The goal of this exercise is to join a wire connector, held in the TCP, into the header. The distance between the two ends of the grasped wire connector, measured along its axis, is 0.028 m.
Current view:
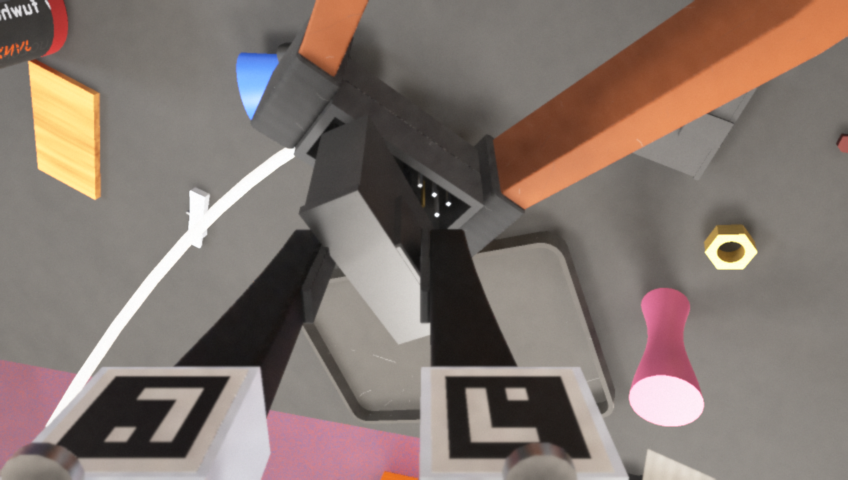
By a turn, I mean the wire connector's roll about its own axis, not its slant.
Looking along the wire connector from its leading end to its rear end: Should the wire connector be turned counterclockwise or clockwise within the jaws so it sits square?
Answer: counterclockwise

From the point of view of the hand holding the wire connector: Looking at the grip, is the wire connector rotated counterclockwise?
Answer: yes

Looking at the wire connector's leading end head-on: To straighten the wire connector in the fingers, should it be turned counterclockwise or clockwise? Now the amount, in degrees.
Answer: 24 deg counterclockwise

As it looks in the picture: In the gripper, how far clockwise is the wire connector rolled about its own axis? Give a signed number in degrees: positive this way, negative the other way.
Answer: -24
